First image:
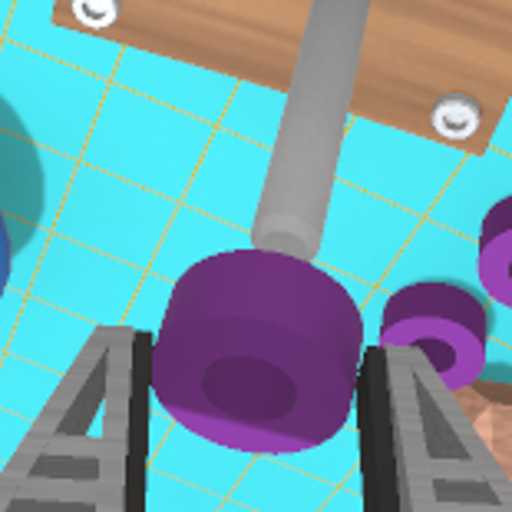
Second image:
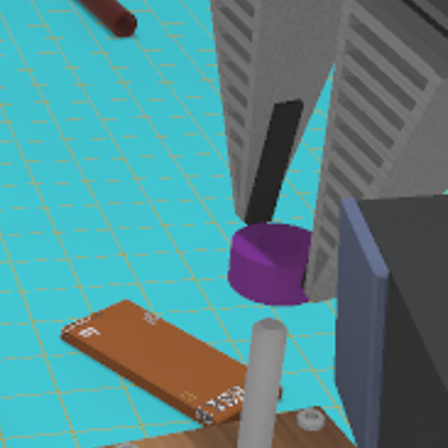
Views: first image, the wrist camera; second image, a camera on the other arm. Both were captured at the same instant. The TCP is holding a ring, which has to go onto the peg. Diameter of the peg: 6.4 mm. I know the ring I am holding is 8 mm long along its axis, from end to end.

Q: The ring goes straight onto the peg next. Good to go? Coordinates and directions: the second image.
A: Yes. It's lined up and straight, so guide it straight on.
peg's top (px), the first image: [283, 248]
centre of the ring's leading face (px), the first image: [266, 320]
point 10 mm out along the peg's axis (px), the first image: [263, 328]
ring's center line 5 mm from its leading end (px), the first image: [255, 363]
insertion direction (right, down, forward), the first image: [0.24, -0.74, 0.63]
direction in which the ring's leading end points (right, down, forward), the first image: [0.24, -0.74, 0.63]
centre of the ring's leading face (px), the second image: [274, 283]
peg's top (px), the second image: [270, 323]
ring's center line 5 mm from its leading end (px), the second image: [277, 258]
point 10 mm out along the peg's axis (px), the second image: [277, 275]
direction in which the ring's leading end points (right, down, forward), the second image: [-0.06, 0.86, 0.50]
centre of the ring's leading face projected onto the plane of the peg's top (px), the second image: [268, 324]
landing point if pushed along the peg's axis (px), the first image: [282, 252]
